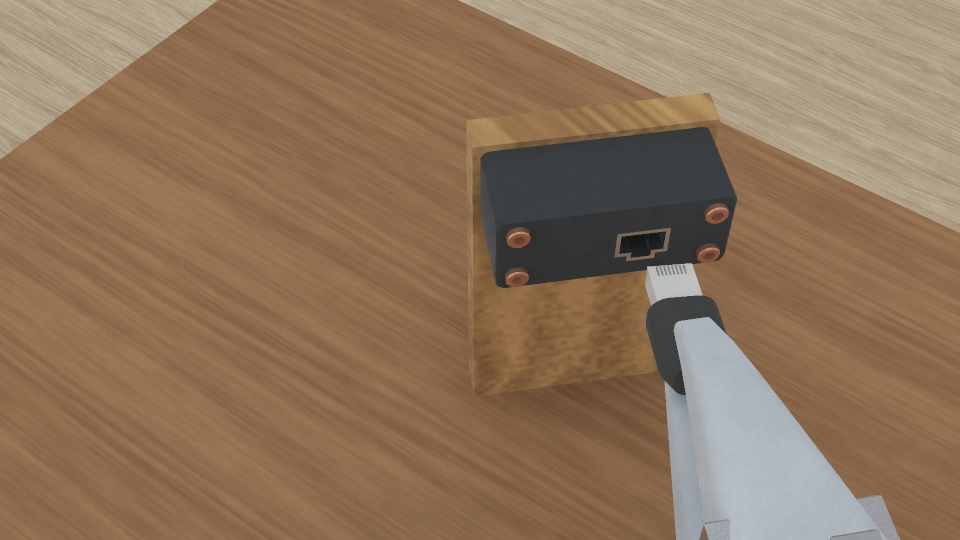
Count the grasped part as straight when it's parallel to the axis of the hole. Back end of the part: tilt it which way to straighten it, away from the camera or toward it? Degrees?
Away from the camera, 9°
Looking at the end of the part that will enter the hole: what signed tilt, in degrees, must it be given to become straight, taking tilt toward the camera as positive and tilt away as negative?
9°
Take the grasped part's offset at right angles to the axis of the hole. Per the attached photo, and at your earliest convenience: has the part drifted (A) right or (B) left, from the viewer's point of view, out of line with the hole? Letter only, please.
A
